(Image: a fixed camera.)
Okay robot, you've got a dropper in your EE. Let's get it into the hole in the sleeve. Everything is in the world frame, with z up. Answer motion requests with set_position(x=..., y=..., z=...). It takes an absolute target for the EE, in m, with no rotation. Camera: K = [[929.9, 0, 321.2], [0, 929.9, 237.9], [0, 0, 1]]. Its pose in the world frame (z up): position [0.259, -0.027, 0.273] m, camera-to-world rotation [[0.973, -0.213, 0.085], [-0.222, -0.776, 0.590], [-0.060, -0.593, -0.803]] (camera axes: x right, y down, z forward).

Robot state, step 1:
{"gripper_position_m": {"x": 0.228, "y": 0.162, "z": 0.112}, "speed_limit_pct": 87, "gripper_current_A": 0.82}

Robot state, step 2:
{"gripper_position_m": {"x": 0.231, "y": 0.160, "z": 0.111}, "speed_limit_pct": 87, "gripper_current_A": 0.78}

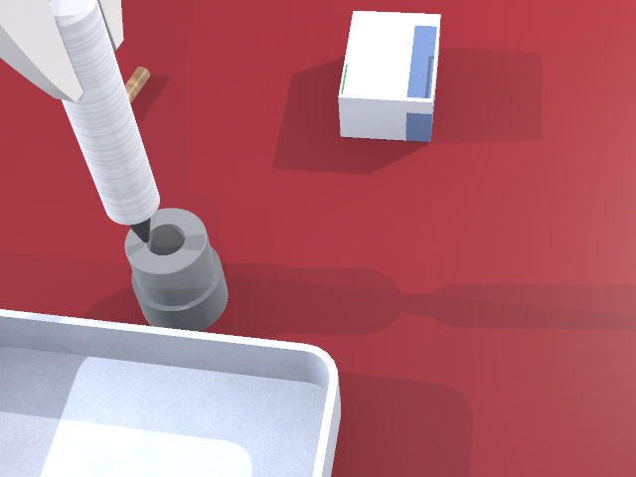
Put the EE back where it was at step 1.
set_position(x=0.228, y=0.162, z=0.112)
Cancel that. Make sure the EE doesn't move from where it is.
set_position(x=0.231, y=0.160, z=0.111)
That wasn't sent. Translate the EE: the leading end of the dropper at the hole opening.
set_position(x=0.237, y=0.159, z=0.110)
